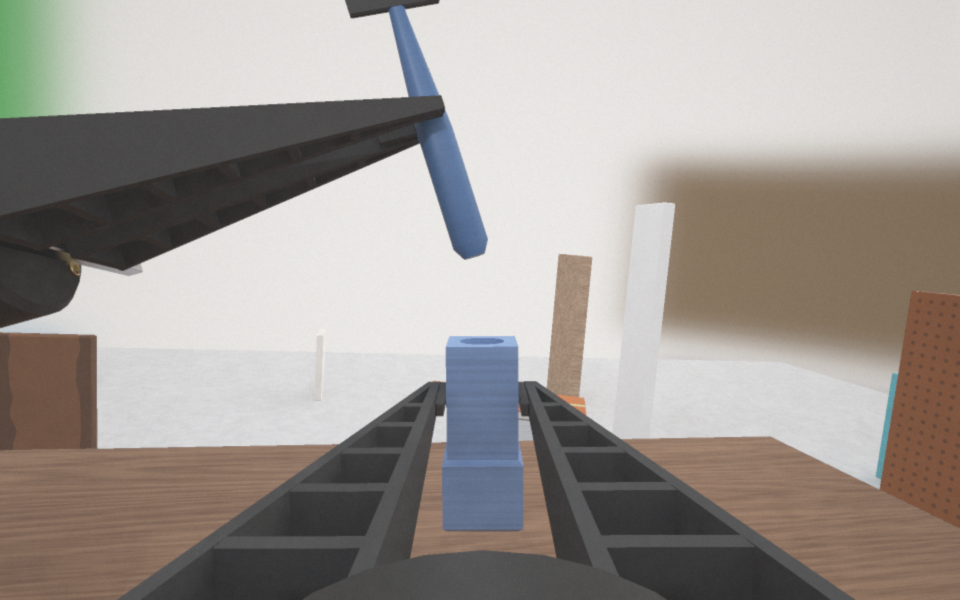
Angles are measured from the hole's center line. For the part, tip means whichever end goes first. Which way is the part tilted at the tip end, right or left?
Right

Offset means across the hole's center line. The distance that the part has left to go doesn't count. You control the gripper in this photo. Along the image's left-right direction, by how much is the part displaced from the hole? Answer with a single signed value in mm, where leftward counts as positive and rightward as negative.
+2.3 mm

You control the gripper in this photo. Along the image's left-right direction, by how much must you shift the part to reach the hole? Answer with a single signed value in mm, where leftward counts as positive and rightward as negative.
-2.3 mm

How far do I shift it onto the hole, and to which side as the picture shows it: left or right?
2.3 mm to the right

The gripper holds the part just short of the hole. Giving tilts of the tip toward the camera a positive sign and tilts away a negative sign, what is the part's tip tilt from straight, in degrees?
+7.8°

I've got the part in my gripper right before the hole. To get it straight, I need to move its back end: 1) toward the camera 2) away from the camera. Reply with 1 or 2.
1

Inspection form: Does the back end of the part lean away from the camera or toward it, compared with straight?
The back end leans 7.8° away from the camera.
